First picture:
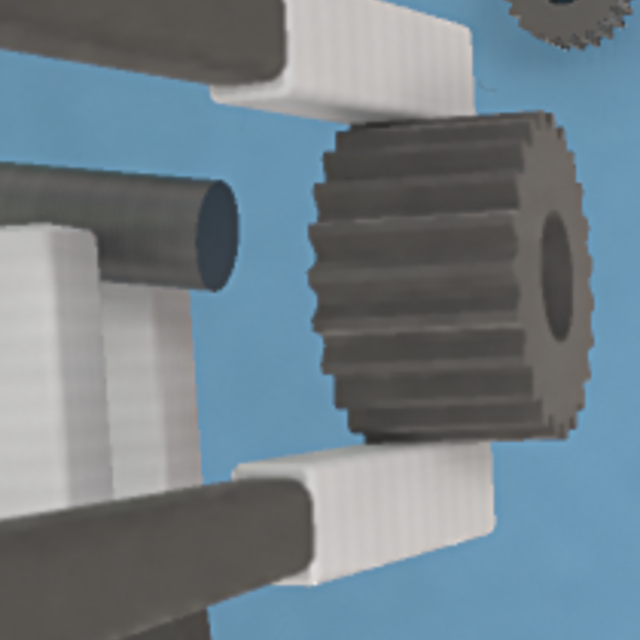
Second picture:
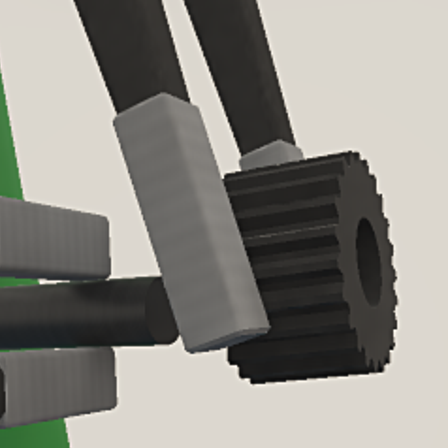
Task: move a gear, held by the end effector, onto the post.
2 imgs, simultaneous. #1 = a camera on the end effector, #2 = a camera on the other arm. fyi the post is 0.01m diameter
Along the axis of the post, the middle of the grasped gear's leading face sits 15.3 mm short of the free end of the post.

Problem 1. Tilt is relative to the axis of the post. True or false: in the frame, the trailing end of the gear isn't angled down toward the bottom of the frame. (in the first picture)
True
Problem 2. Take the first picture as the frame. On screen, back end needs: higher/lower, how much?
Lower, 8°
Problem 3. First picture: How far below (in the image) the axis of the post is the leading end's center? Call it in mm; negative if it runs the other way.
3.1
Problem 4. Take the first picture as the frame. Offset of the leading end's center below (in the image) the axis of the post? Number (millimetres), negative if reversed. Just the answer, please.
3.1
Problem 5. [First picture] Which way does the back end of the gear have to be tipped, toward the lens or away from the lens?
Away from the lens
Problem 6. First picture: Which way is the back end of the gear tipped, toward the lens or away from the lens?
Toward the lens
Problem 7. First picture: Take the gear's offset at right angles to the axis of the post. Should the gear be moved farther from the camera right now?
Yes
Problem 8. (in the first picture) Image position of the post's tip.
(218, 236)
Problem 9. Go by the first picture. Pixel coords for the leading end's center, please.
(371, 286)
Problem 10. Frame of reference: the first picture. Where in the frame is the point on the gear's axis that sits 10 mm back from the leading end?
(482, 280)
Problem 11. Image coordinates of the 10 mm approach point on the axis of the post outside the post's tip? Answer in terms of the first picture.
(327, 246)
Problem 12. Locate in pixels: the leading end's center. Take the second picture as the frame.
(246, 279)
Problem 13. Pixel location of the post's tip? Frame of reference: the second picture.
(165, 310)
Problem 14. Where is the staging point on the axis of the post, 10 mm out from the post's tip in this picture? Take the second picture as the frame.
(225, 307)
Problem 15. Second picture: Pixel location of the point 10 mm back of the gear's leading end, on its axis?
(319, 269)
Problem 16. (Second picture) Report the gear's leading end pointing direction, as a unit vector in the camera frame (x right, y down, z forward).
[-0.92, 0.09, 0.39]
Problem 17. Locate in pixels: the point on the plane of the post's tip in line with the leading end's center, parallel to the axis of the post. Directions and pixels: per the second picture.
(151, 285)
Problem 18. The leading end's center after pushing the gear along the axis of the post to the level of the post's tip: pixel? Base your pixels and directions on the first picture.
(200, 270)
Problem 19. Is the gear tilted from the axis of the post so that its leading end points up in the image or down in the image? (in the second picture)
down
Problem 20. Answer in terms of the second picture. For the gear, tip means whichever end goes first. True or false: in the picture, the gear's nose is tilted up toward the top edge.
False
